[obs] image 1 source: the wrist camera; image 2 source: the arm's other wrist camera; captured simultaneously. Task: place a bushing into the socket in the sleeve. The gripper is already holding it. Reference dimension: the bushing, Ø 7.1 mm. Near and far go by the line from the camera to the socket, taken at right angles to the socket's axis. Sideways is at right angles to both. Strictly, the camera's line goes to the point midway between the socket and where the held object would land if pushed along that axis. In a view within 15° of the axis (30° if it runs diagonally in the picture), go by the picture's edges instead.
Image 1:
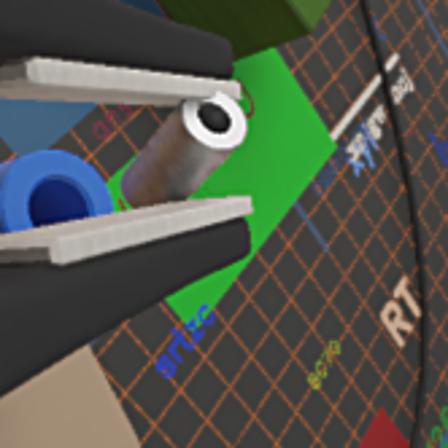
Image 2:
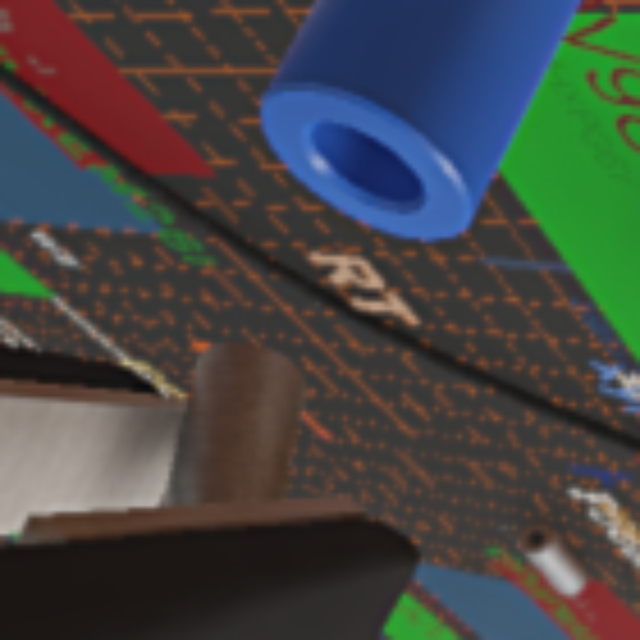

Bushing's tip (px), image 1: (151, 190)
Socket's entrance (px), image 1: (61, 211)
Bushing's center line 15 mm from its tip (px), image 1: (207, 127)
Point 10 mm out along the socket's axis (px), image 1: (112, 197)
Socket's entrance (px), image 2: (363, 169)
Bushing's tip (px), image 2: (252, 376)
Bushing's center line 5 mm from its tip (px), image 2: (237, 440)
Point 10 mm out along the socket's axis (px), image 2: (298, 292)
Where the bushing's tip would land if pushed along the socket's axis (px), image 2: (360, 172)
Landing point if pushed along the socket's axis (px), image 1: (66, 212)
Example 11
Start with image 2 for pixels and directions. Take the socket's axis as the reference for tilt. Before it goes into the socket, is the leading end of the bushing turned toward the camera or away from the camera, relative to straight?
away
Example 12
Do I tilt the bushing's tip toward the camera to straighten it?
Yes.
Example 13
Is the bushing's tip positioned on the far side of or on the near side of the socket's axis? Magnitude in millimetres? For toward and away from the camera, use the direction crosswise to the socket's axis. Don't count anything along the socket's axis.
Far side, 0.6 mm
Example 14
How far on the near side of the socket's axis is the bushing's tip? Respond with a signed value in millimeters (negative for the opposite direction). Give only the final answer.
-0.6
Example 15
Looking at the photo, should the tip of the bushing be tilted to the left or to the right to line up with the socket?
To the right.
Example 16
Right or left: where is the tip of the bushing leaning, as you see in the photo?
left
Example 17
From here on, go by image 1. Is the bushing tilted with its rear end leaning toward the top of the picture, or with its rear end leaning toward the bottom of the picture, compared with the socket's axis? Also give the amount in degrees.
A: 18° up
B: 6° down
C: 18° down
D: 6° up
A
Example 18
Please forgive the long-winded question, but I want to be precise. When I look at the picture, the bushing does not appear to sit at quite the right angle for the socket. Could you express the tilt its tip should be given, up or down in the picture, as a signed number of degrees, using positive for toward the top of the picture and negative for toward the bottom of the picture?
+18°
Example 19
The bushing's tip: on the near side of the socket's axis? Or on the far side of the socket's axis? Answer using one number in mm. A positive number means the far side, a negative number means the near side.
0.5
